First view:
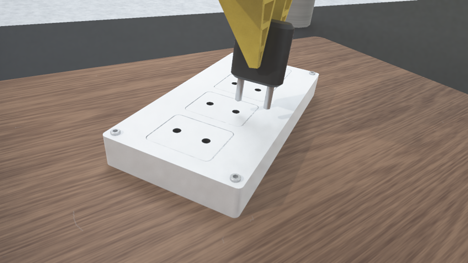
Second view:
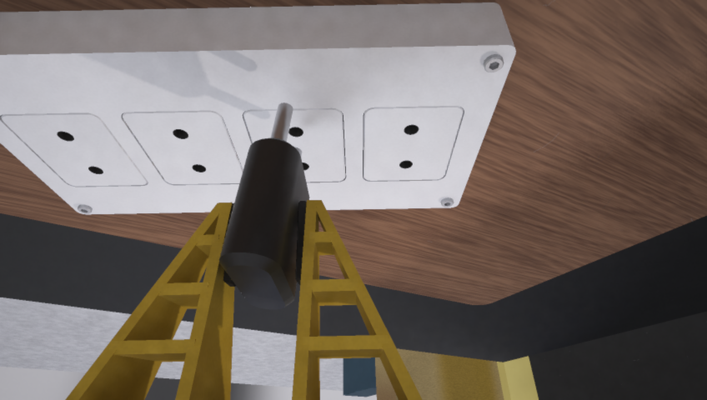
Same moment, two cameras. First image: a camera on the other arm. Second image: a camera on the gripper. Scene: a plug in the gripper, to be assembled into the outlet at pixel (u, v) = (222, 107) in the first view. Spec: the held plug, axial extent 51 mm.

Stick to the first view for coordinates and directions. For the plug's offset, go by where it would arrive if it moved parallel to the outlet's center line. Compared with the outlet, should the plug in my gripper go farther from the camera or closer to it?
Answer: It should go farther from the camera.

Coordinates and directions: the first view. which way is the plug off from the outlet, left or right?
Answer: right

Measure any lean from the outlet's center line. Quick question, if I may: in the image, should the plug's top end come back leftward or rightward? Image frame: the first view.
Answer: It should come back 2° leftward.

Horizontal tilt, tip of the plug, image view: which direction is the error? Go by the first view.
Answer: Left

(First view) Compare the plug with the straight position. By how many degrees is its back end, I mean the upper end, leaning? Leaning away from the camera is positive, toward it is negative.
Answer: +4°

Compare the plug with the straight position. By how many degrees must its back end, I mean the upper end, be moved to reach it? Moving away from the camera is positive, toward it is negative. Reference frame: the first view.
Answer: -4°
